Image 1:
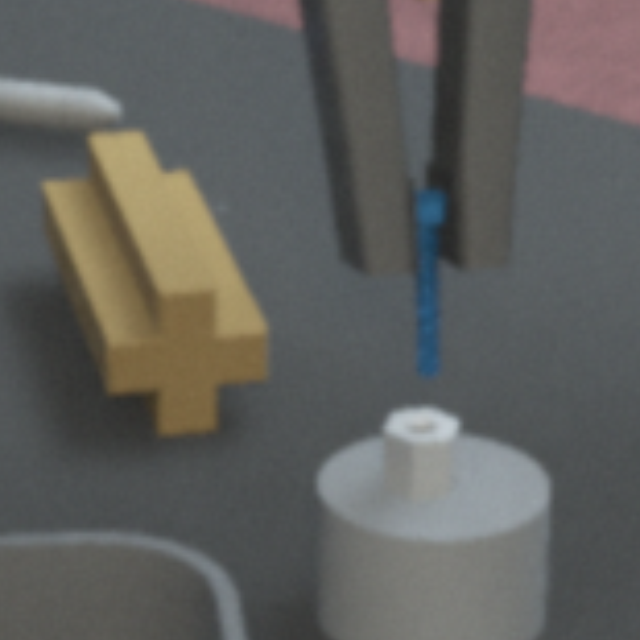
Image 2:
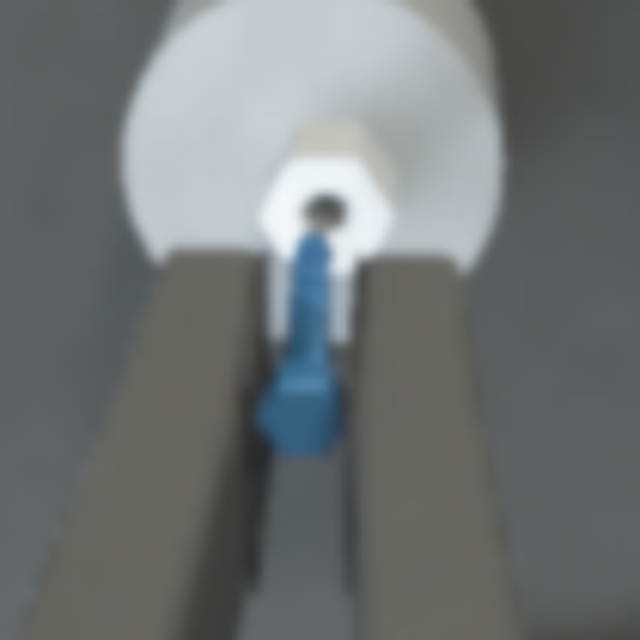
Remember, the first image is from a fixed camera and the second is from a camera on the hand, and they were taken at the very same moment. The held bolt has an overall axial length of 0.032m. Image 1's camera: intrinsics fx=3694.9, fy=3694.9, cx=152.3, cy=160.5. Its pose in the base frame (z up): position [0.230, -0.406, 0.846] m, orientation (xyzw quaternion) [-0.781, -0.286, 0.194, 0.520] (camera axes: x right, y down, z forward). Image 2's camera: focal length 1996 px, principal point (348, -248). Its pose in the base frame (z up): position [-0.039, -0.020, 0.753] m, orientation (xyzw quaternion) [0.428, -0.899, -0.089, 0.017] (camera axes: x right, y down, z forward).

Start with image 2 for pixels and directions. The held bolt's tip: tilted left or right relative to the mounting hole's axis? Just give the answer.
Left

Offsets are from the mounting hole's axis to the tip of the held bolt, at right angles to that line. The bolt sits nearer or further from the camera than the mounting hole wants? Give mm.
Nearer, 1 mm.

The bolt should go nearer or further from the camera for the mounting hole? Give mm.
Further, 1 mm.
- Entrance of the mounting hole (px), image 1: (421, 425)
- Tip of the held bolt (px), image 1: (428, 372)
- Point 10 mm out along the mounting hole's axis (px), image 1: (423, 371)
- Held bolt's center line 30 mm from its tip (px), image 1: (425, 205)
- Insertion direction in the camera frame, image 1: [0.00, 0.92, 0.38]
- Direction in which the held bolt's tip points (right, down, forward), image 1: [0.05, 0.92, 0.39]
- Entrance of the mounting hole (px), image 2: (326, 216)
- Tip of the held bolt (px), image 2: (312, 249)
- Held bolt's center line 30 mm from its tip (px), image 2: (304, 413)
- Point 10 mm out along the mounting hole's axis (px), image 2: (320, 260)
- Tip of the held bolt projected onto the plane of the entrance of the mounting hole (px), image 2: (319, 204)
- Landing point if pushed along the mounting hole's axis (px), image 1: (427, 428)

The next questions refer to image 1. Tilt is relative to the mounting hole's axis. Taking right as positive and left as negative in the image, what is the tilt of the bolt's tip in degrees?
2°

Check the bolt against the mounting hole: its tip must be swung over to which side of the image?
Left
